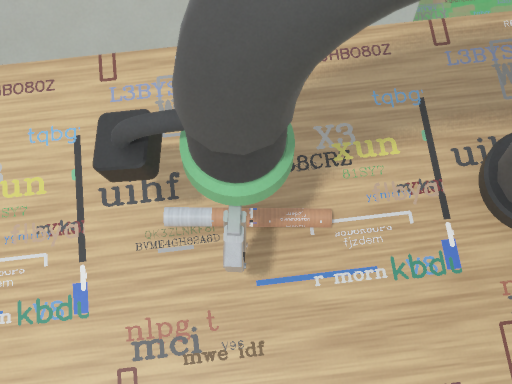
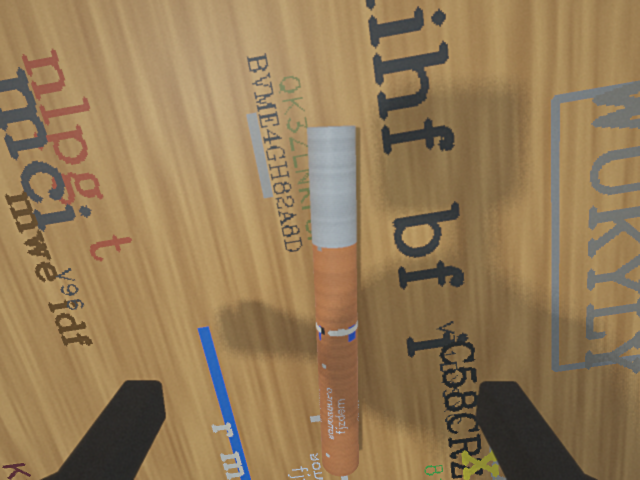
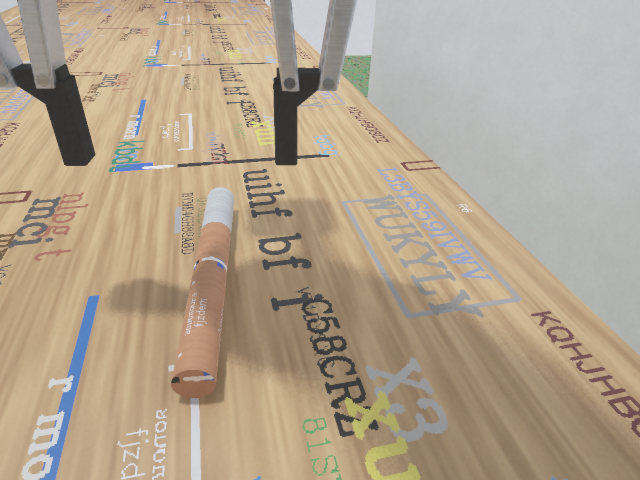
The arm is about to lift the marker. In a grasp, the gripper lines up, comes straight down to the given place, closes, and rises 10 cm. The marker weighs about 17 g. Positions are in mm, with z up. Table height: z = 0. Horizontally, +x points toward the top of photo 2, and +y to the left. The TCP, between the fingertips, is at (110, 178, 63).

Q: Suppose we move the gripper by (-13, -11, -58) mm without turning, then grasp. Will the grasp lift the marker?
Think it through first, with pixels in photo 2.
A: Open fingertips: (249, 329) and (446, 329)
Their height above the table: 5 mm
Way in: clear.
The fingers overlap it by 11 mm from their tips.
Width at the pads: 16 mm
Once gripped, the pads press on it head-on.
Weight: about 17 g
Center of mass: (336, 314), 8 mm horizontally from the middle of where it's gripped
The pads can hold that.
Answer: Yes
